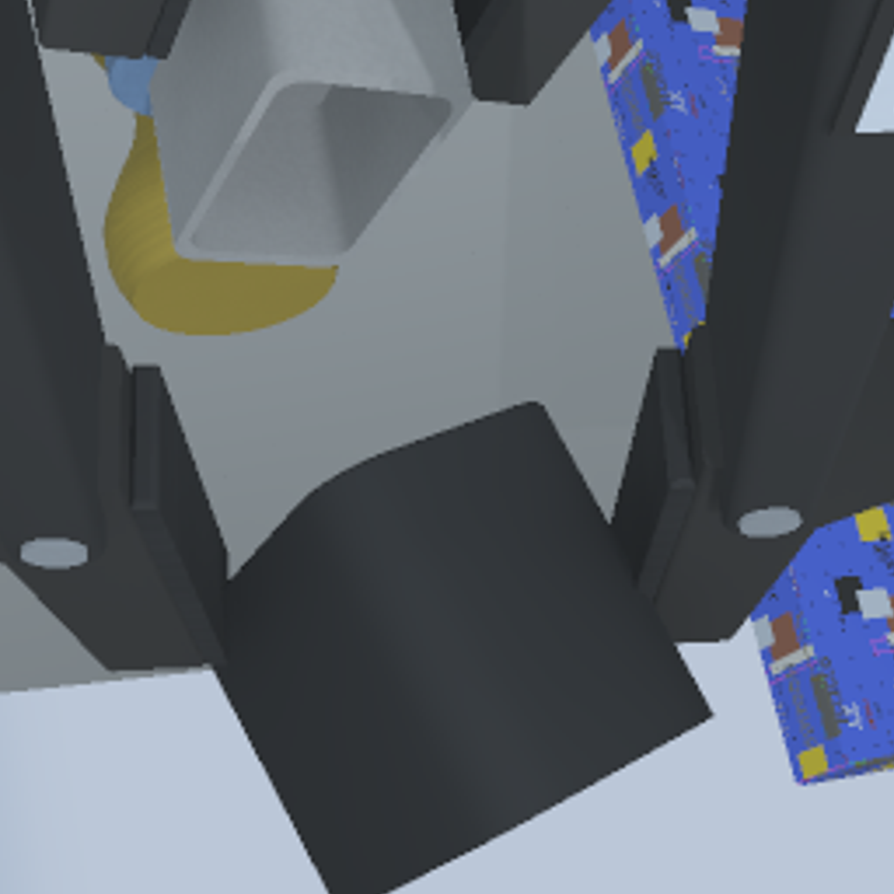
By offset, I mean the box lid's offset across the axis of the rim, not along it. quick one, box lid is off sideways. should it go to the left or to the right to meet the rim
to the right
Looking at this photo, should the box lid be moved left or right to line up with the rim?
It should be moved right.
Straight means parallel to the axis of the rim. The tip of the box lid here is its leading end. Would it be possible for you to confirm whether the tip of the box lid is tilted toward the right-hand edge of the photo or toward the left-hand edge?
It is tilted toward the left-hand edge.
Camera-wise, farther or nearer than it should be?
Farther
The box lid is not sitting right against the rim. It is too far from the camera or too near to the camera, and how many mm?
Too far from the camera, by 5.3 mm.
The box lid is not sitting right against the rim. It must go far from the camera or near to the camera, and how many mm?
Near to the camera, by 5.3 mm.
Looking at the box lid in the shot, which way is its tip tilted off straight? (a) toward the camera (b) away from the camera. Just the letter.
a
